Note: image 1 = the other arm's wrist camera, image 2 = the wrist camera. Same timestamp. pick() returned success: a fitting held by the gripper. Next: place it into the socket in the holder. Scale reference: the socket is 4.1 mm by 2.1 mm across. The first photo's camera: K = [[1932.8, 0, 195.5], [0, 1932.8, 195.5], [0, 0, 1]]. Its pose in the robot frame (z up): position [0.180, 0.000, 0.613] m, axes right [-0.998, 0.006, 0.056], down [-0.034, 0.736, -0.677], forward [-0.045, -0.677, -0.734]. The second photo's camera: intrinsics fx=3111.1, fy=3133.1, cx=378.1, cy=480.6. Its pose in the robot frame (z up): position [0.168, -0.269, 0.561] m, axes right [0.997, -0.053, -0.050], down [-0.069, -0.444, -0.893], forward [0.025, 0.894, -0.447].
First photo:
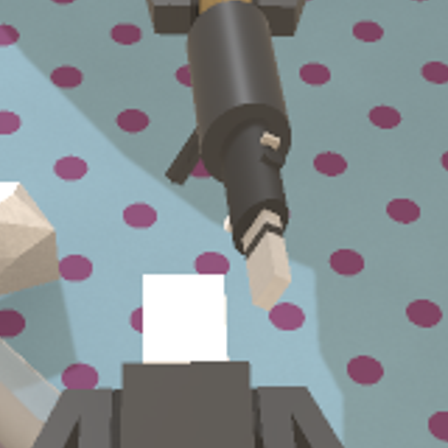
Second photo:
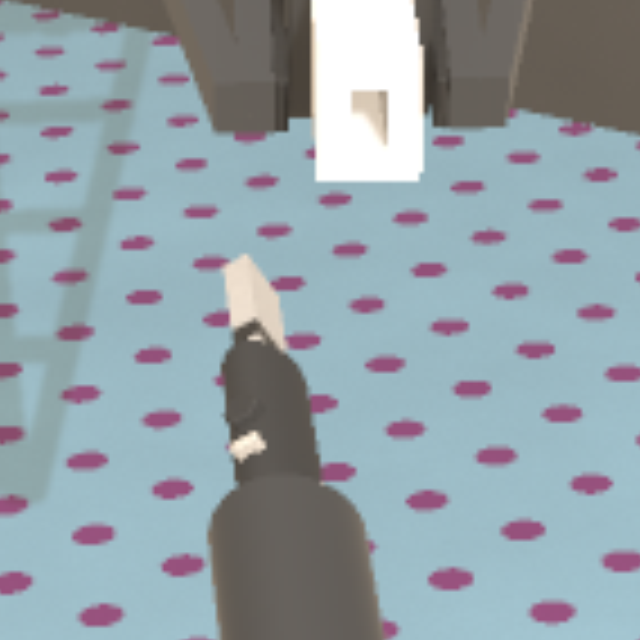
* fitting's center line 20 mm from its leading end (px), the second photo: [282, 503]
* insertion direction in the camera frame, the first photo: [0.02, 0.63, -0.77]
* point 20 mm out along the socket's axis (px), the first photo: [180, 153]

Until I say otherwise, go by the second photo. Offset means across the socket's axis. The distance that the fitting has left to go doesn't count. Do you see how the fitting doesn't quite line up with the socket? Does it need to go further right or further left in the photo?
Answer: It needs to go further right.

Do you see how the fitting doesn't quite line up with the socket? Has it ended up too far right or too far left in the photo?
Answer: It's ended up too far left.
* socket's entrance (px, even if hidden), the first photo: [183, 313]

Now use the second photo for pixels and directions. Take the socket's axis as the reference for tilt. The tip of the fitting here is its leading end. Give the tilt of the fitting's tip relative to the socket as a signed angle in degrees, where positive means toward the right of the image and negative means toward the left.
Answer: -3°

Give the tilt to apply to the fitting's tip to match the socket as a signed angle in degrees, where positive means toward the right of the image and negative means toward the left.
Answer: +3°
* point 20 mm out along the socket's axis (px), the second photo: [393, 296]
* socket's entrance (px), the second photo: [370, 121]
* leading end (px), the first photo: [272, 293]
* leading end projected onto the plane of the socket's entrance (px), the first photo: [277, 364]

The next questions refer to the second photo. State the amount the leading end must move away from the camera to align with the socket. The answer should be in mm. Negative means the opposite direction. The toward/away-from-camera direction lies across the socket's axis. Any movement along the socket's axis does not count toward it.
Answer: -5.0

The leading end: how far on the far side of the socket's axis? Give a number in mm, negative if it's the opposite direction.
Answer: 5.0

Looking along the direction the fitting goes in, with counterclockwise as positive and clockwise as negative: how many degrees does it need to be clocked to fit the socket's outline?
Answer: -30°

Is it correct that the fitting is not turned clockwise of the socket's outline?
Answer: Yes

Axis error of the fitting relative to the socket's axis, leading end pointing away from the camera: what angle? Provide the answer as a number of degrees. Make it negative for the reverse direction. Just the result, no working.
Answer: -6
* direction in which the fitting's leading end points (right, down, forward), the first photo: [0.07, 0.56, -0.83]
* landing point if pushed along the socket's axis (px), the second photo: [246, 208]
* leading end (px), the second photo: [250, 279]
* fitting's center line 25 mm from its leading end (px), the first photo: [244, 133]
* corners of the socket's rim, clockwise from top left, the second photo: [352, 90], [388, 89], [387, 151], [352, 152]
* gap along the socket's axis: 8.4 mm

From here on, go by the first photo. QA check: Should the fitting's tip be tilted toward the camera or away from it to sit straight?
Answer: The tip should be tilted 5° away from the camera.

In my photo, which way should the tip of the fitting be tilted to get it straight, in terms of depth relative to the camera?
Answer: Away from the camera
